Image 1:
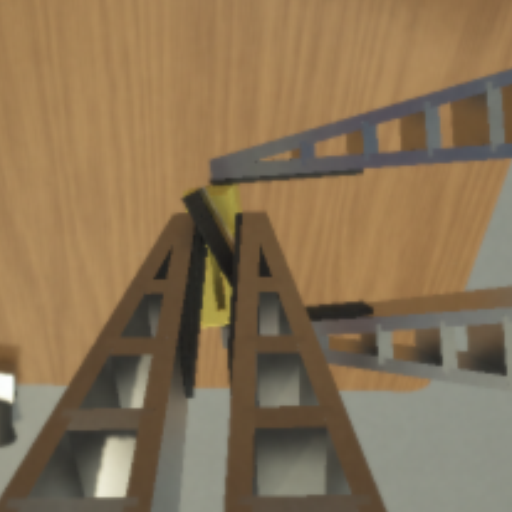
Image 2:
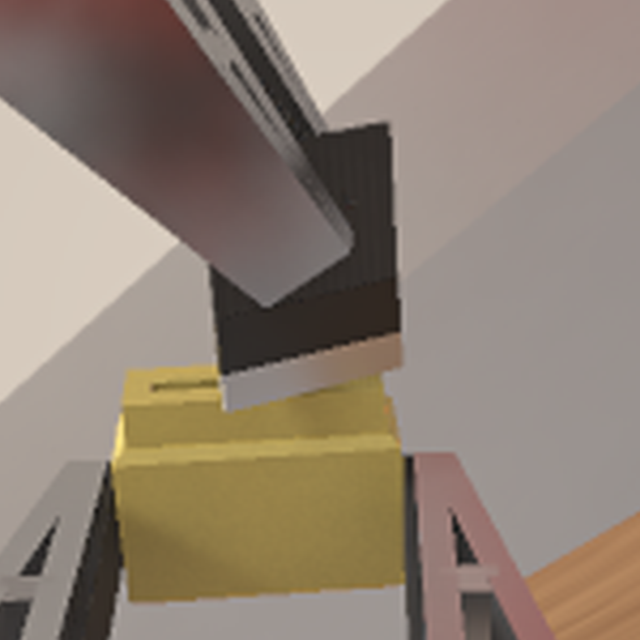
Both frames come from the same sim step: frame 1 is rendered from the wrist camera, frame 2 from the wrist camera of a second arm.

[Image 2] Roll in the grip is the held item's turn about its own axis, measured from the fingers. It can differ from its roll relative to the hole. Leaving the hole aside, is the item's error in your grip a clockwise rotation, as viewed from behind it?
No
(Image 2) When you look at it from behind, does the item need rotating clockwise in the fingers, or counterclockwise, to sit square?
clockwise
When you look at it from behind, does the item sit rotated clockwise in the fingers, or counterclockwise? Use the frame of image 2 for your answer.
counterclockwise
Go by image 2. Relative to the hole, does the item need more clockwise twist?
Yes.
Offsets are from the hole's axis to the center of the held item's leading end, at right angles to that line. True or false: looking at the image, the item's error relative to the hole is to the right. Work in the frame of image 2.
True
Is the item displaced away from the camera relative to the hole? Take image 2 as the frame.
No
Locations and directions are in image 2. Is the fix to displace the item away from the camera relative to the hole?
Yes
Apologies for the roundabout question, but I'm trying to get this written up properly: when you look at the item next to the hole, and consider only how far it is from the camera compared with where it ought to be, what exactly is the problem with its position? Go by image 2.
It's too close to the camera
